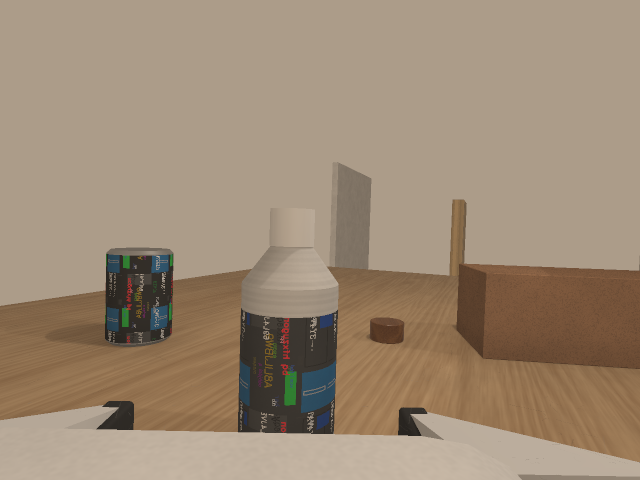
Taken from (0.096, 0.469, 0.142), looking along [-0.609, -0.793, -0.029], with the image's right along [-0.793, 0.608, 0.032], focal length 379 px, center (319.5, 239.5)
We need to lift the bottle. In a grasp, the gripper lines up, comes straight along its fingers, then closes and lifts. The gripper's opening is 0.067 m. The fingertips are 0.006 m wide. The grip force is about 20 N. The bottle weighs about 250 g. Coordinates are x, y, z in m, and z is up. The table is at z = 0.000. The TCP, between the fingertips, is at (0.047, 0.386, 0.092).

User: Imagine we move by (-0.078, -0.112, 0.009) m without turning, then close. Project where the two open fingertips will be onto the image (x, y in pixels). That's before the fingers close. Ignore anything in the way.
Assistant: (232, 292) and (341, 295)

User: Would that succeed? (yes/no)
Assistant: yes

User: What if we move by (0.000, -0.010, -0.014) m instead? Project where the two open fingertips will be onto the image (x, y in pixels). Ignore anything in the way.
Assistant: (126, 452) and (368, 456)
